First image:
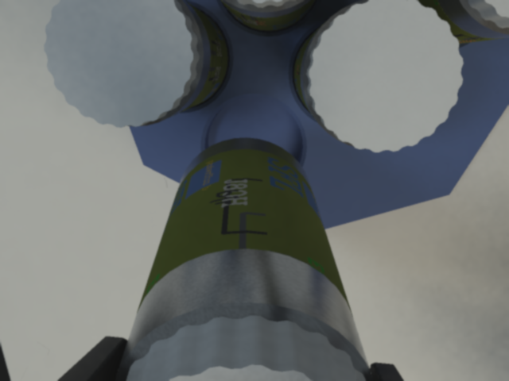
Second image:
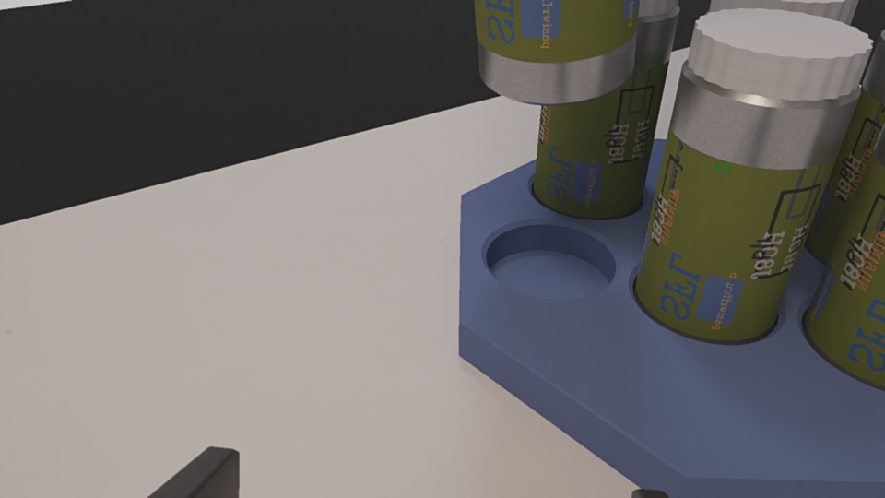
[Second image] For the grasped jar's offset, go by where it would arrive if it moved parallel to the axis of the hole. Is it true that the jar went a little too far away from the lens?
No

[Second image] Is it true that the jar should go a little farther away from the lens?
Yes

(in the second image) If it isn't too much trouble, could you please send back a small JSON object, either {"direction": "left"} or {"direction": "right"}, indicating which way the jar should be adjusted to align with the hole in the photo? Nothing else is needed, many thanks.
{"direction": "right"}

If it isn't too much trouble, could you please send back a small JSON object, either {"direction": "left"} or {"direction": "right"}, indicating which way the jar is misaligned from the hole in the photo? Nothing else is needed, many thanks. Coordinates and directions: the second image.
{"direction": "left"}

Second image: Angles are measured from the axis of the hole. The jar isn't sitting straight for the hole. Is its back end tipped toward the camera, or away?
Toward

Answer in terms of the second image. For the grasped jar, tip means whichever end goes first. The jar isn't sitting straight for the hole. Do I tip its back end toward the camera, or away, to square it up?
Away

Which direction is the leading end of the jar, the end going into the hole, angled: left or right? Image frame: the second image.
right

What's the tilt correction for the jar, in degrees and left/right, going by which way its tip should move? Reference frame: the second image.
5° left

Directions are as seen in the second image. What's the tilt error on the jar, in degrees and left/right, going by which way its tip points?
5° right
